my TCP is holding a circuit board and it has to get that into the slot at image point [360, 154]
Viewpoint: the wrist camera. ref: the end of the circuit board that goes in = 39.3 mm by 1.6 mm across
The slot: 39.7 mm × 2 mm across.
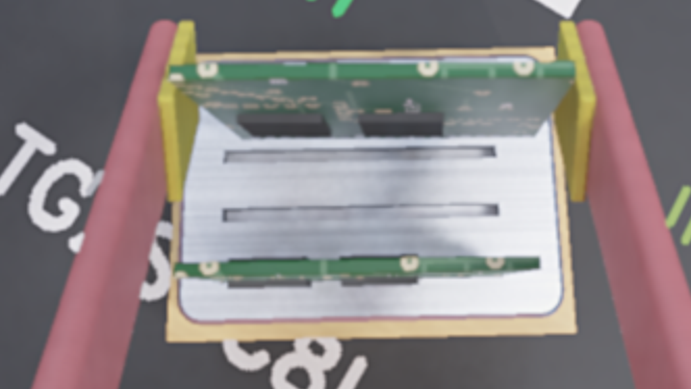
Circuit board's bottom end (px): (387, 133)
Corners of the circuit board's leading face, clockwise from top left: (243, 128), (533, 126), (534, 138), (243, 140)
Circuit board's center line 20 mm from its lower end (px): (381, 111)
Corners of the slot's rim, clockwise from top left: (223, 149), (496, 144), (497, 158), (223, 163)
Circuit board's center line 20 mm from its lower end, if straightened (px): (389, 110)
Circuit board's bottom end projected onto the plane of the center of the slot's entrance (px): (386, 145)
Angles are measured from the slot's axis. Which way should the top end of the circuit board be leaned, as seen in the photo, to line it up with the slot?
Right
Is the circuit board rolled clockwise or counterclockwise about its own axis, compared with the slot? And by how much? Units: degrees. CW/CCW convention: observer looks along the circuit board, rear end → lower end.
Clockwise, 1 degree
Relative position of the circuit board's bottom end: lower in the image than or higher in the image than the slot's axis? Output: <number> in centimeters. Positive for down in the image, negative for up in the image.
-0.12
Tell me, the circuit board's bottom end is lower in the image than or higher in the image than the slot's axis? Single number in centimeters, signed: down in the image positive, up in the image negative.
-0.12
